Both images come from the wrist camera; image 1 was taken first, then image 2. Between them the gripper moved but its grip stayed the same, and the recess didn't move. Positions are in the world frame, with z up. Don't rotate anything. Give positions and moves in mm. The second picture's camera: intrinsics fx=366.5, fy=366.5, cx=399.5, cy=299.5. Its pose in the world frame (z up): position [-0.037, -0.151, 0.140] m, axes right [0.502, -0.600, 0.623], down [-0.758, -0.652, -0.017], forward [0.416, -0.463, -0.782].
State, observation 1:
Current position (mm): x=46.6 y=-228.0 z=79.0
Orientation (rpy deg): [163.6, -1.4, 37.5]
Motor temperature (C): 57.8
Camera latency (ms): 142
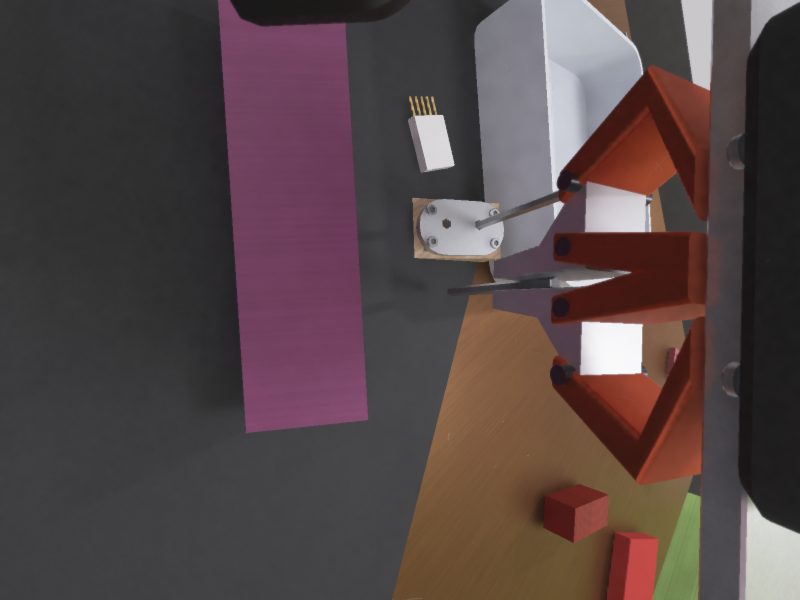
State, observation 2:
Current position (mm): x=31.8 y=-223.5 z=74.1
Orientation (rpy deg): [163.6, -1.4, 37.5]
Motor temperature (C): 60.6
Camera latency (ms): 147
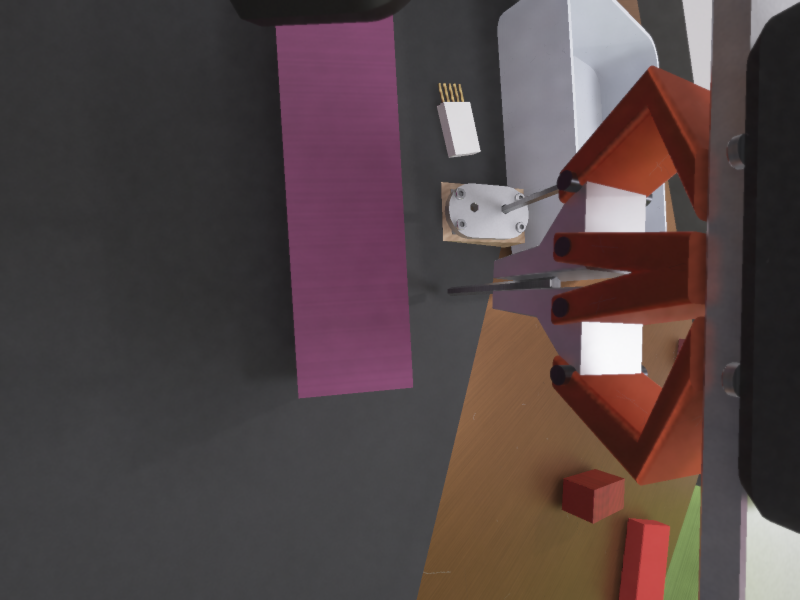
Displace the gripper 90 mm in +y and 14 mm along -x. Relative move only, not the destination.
x=-14.0 y=90.0 z=0.0
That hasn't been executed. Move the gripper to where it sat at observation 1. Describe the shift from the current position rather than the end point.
x=14.8 y=-4.5 z=4.9
